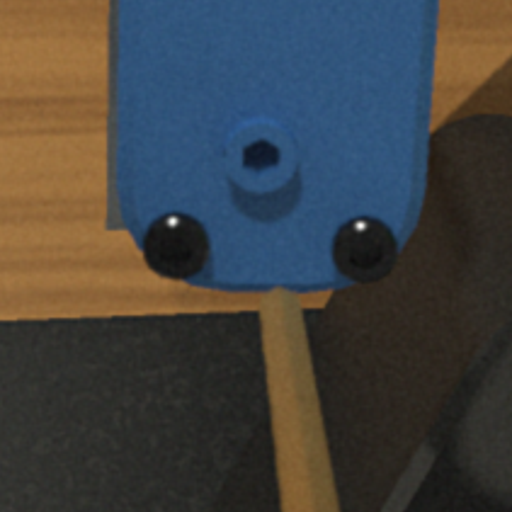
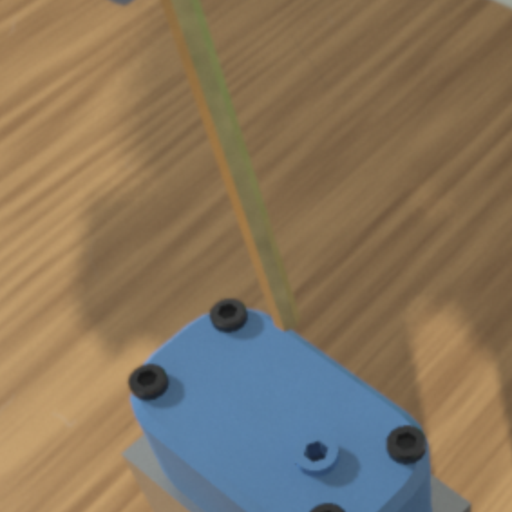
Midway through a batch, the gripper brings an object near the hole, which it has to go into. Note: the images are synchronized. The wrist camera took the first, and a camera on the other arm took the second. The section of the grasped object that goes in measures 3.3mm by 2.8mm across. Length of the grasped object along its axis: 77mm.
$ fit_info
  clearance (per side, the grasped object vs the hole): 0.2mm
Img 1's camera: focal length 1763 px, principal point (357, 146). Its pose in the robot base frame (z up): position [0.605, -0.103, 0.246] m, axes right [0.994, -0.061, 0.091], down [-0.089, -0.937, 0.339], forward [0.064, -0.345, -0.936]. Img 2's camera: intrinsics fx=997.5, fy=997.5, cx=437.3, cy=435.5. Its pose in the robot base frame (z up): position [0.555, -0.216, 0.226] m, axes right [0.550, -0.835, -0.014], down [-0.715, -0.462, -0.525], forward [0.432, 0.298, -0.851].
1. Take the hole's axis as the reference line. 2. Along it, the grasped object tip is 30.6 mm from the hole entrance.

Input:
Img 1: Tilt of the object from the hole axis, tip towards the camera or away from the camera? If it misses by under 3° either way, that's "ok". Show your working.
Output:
If it were straight, the object would be seen about 25° from end-on
It's seen about 19° from end-on
Its tail end leans 25 - 19 = 6° towards the camera, so its tip points away from the camera
Answer: Away
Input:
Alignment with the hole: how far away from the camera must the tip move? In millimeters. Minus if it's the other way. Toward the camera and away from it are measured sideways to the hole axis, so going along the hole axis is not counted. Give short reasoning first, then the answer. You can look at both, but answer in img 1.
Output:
Img 1: tip at (279, 306), hole at (261, 158)
Img 2: tip at (287, 322), hole at (316, 451)
Let g be the gap along the axis, d the offset away from img 1's camera, and s the offset to the right in img 1
s ≈ 0.1 mm
In img 1 it looks 10.8 mm out along the axis: 0.35 g + 0.94 d = 10.8
In img 2 it looks 16.0 mm out along the axis: 0.52 g - 0.62 d + 0.59 s = 16.0
Solving: g = 30.7 mm, d = 0.1 mm
Answer: -0.1
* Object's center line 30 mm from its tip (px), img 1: (305, 478)
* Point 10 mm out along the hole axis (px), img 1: (265, 199)
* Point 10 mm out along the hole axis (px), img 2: (307, 414)
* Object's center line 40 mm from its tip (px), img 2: (187, 22)
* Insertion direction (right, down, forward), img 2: [0.01, 0.52, 0.85]
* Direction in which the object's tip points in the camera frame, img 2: [0.10, 0.58, 0.81]
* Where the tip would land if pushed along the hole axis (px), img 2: (317, 451)
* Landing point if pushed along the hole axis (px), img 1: (262, 160)
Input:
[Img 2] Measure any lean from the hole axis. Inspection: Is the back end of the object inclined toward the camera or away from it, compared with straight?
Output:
The back end is inclined 5° away from the camera.
